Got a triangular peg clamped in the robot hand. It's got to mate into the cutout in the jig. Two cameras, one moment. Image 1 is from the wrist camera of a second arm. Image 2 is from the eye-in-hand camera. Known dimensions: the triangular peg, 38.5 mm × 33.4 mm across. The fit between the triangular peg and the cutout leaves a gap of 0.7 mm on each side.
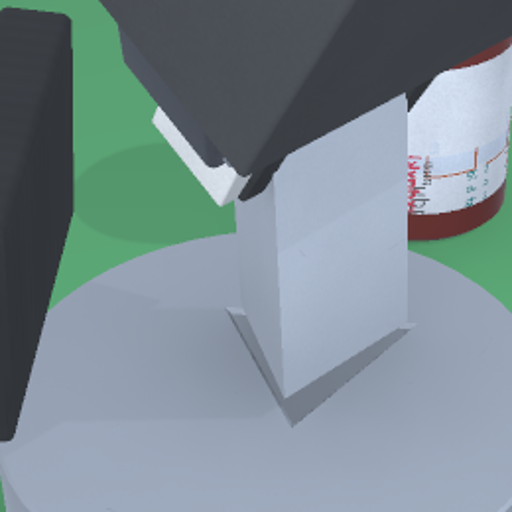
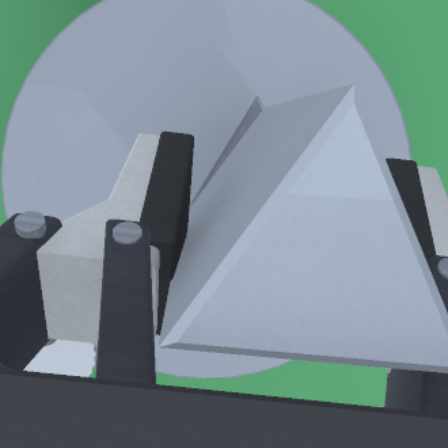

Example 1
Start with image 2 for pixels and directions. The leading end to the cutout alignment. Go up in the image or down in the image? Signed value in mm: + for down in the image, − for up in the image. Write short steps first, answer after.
Leading end at [254, 186], cutout at [254, 185]
Gap along the axis ≈ 1.6 mm
Pushed straight in, it lands at [254, 185]
Its miss has a component of 0.0 px down in the image
Scale that way ≈ 3.47 px/mm
Offset = 0.0 / 3.47 = 0.0 mm
Answer: 0.0
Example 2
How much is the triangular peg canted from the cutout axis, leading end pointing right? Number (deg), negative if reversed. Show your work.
Leading end at [254, 186]
50 mm back along its center line: [273, 207]
If it were straight, that would be at [260, 223]
The difference has a component of 12.7 px right
At about 4.74 px/mm, that's 12.7 / 4.74 = 2.7 mm
Its tail end leans asin(2.7 / 50) = 3° that way, so its leading end points left
Answer: -3
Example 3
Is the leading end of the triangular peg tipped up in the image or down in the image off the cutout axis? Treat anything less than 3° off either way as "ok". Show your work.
Leading end at [254, 186]
50 mm back along its center line: [273, 207]
If it were straight, that would be at [260, 223]
The difference has a component of 16.0 px up in the image
At about 4.65 px/mm, that's 16.0 / 4.65 = 3.4 mm
Its tail end leans asin(3.4 / 50) = 4° that way, so its leading end points down in the image
Answer: down
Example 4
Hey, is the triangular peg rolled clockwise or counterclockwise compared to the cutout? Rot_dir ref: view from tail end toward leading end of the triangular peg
clockwise
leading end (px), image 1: [311, 344]
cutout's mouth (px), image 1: [311, 350]
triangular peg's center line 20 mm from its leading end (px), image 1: [308, 265]
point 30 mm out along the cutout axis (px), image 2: [257, 204]
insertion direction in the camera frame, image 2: [-0.02, -0.17, 0.99]
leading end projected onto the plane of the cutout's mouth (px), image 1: [311, 350]
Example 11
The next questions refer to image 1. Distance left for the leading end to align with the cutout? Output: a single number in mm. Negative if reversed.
0.0
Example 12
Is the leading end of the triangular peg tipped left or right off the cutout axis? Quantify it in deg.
1° right
